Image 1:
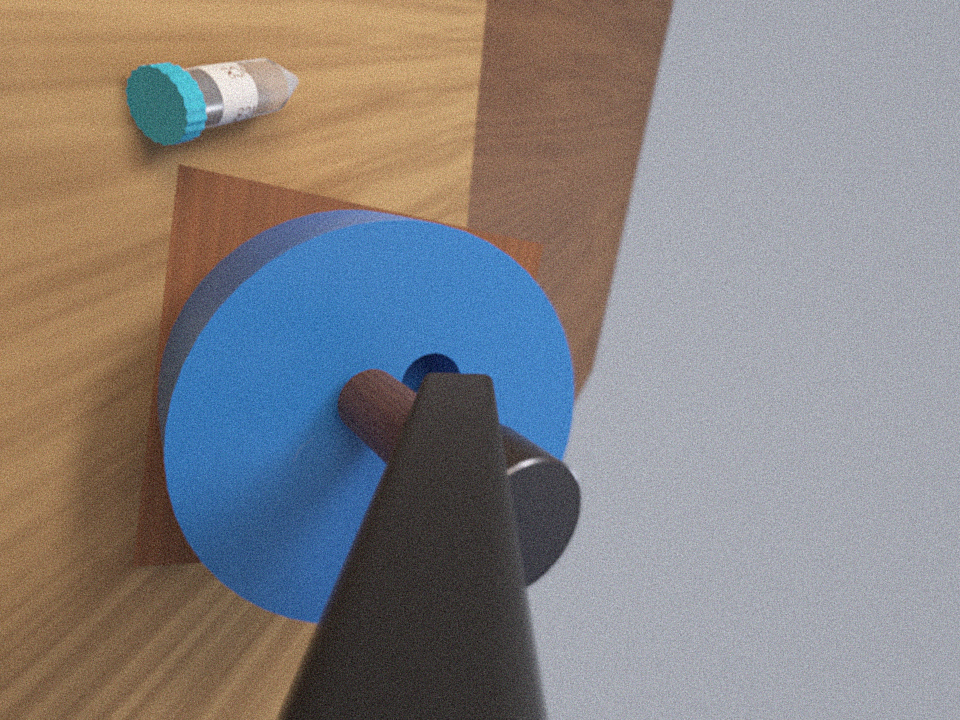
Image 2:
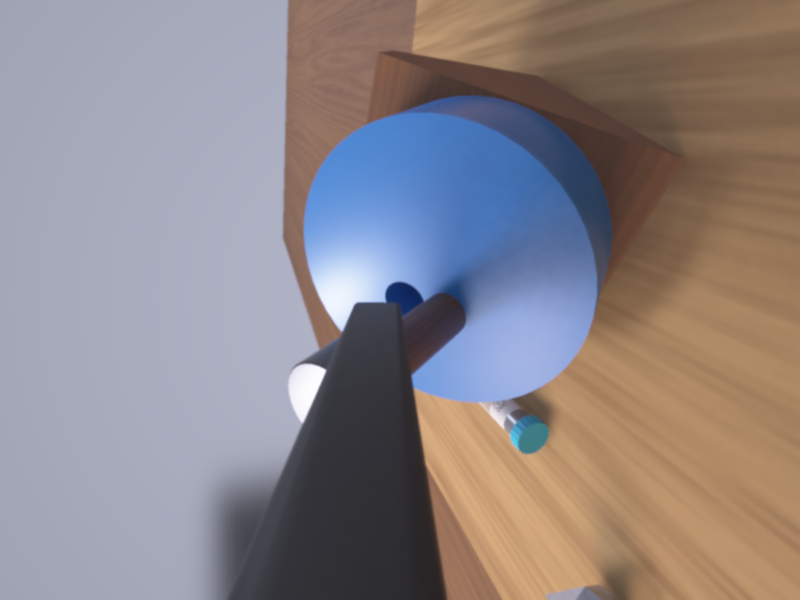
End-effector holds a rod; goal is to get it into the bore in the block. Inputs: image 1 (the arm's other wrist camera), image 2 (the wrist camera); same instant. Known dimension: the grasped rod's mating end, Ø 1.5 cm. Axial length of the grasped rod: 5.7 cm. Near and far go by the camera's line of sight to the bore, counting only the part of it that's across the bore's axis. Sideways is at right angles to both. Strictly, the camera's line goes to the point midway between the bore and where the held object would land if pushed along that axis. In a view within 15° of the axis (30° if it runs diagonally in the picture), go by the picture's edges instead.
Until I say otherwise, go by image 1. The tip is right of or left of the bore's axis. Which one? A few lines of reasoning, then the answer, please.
Tip at [369, 400], bore at [431, 384]
Gap along the axis ≈ 1.2 mm
Pushed straight in, it lands at [367, 398]
Its miss has a component of 65.4 px left
Scale that way ≈ 4.1 px/mm
Offset = 65.4 / 4.1 = 16.0 mm
Answer: left

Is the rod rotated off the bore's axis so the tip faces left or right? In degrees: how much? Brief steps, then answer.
Tip at [369, 400]
50 mm back along its center line: [497, 508]
If it were straight, that would be at [466, 496]
The difference has a component of 33.5 px right
At about 5.57 px/mm, that's 33.5 / 5.57 = 6.0 mm
Its rear end leans asin(6.0 / 50) = 7° that way, so its tip points left
Answer: 7 degrees left

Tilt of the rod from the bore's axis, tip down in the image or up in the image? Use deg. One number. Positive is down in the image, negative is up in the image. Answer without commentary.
-5

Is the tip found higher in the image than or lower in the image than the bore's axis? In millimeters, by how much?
0.7 mm lower

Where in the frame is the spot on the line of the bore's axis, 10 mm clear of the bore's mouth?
[449, 397]

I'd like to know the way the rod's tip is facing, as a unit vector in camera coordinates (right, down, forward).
[-0.57, -0.32, 0.76]

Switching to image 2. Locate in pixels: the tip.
[445, 314]

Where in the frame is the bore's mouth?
[404, 301]

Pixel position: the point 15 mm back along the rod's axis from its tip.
[421, 333]

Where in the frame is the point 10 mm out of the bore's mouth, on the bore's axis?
[390, 316]

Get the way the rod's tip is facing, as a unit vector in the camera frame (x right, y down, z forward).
[0.58, -0.37, 0.73]

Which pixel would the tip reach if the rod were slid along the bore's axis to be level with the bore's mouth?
[447, 312]

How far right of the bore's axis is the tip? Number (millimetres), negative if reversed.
+13.2

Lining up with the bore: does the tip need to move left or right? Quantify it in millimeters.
13.2 mm left

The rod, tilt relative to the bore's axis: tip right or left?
right

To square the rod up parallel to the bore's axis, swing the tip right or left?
left

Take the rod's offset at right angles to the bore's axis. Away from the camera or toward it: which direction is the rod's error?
Toward the camera.
